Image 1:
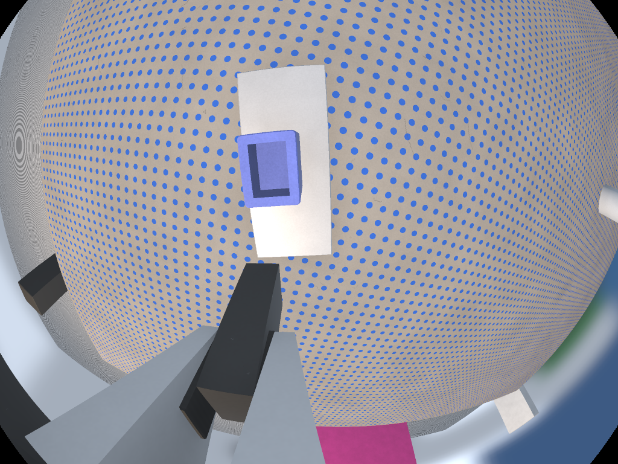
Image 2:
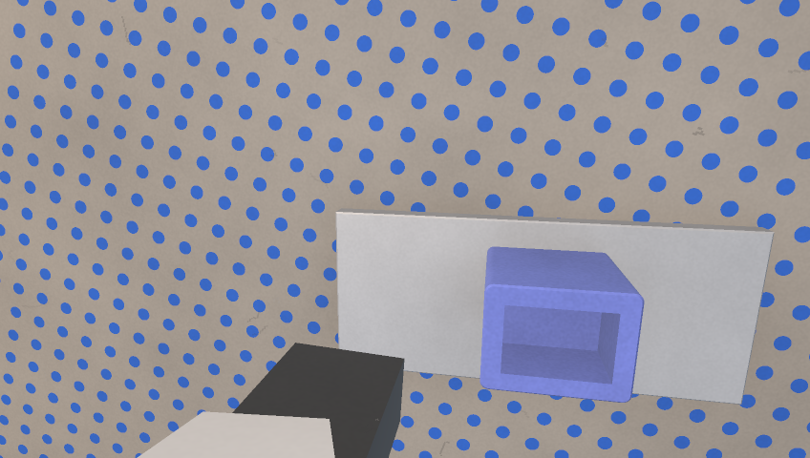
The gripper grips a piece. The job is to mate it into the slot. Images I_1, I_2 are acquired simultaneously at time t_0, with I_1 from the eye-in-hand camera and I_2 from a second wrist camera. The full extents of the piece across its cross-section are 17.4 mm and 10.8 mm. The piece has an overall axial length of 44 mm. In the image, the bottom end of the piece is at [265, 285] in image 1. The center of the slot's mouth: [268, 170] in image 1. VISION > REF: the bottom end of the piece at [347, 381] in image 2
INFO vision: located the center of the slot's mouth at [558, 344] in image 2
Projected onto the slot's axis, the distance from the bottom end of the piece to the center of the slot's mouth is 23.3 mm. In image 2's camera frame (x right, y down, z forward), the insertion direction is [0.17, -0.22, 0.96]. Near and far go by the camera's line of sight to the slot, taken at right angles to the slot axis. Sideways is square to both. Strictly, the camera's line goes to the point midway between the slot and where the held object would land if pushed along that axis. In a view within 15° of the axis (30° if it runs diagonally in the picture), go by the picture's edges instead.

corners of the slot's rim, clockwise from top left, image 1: [247, 144], [285, 140], [289, 195], [253, 198]
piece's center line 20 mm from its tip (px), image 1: [253, 328]
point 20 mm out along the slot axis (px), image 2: [574, 403]
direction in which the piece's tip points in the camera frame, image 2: [0.17, -0.22, 0.96]
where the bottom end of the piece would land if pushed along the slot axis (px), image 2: [381, 322]
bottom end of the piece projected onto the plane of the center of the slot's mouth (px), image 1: [274, 252]

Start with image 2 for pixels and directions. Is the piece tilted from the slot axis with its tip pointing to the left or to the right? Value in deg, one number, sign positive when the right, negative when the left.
0

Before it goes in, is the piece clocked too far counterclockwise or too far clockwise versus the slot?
clockwise

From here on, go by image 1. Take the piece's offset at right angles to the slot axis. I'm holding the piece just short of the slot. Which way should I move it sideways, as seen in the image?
Left.

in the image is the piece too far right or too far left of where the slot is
too far right
